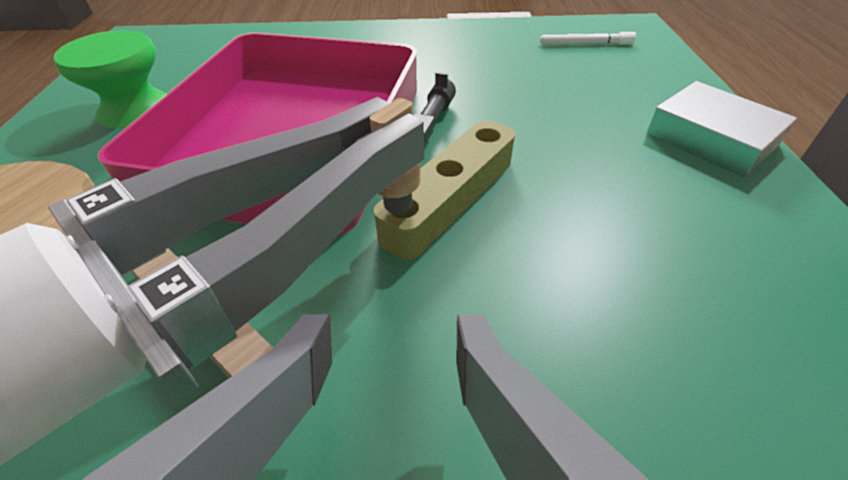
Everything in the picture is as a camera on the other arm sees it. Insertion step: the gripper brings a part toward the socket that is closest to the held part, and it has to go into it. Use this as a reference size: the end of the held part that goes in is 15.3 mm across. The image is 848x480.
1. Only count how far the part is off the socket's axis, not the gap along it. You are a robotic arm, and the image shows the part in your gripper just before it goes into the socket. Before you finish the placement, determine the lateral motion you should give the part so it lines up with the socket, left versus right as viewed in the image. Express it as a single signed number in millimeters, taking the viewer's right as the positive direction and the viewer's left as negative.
+3.0 mm
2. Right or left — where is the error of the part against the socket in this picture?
Left
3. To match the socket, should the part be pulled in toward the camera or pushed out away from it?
Pushed out
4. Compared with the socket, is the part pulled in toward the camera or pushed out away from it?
Pulled in
